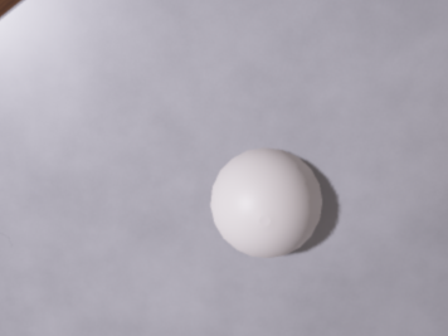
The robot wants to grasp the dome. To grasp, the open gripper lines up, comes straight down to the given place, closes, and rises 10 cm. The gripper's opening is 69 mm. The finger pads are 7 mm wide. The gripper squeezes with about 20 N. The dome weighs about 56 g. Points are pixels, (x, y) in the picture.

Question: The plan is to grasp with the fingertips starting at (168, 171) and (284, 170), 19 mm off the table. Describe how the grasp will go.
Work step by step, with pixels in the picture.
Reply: Way in: a finger hits the dome at (284, 177).
Answer: A finger hits the dome on the way in.
